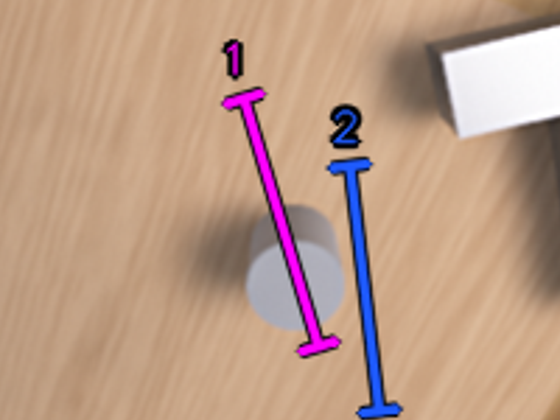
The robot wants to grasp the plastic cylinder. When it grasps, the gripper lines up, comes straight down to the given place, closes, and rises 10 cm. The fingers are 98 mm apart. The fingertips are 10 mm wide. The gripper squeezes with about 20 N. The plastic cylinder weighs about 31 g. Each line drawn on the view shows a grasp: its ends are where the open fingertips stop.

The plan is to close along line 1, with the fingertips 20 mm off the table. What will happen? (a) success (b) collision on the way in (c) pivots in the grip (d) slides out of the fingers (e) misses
a
